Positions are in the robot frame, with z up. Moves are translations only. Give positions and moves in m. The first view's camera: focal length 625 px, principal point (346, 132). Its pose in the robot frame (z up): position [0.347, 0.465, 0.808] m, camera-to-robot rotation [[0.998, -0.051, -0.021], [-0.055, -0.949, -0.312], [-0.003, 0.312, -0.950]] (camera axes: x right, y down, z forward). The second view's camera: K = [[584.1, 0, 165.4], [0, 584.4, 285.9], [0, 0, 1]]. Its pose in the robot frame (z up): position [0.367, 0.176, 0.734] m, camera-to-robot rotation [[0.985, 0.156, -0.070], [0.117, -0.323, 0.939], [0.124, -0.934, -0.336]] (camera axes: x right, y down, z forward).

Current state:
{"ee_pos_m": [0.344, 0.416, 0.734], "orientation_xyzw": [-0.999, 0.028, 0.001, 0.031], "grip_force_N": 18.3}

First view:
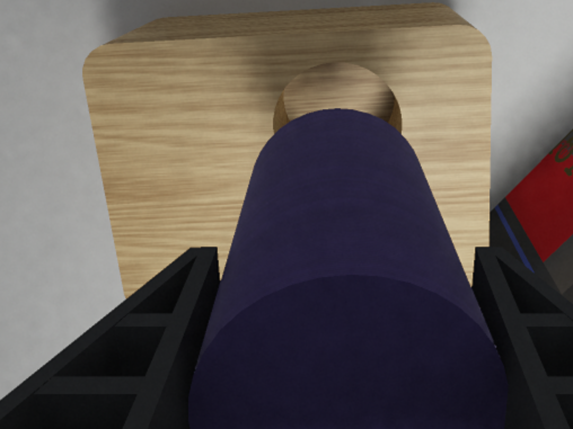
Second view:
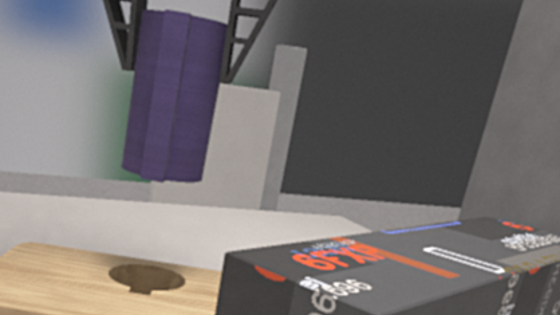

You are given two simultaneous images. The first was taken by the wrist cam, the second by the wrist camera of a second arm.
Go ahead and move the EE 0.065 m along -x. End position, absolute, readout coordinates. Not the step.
[0.279, 0.416, 0.734]

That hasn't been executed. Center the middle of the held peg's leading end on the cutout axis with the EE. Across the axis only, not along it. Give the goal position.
[0.343, 0.415, 0.734]
